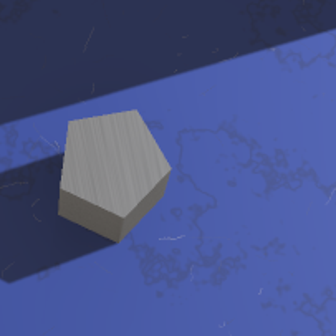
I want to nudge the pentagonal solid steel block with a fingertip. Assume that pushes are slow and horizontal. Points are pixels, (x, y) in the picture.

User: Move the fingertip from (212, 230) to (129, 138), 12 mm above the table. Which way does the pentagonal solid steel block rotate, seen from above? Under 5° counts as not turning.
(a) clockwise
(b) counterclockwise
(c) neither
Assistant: b
